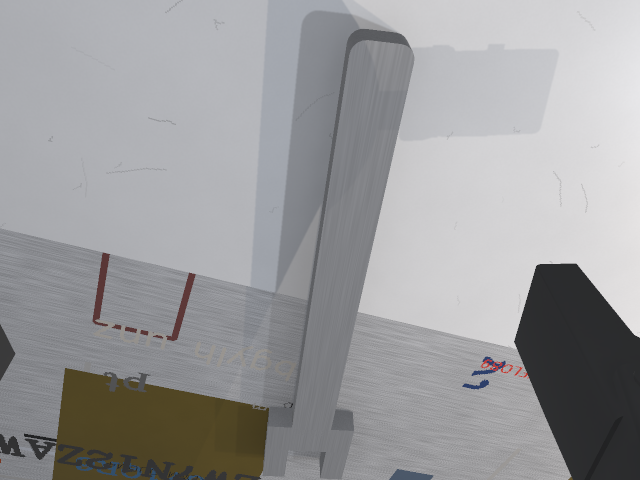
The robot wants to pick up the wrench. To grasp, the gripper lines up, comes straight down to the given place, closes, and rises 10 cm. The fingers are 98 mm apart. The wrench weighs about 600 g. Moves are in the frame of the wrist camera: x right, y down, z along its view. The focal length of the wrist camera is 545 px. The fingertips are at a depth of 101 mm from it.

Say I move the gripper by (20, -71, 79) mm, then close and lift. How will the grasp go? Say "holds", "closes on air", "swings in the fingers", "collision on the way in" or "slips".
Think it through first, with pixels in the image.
Open fingertips: (199, 68) and (495, 63)
Their height above the table: 8 mm
Way in: clear.
The fingers overlap it by 4 mm from their tips.
Width at the pads: 22 mm
Once gripped, the pads press on it head-on.
Weight: about 600 g
Center of mass: (327, 334), 131 mm horizontally from the middle of where it's gripped
That's more twist than the pads can resist.
Answer: swings in the fingers

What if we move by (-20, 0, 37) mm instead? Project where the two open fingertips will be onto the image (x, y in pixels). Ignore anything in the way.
(4, 297) and (390, 288)
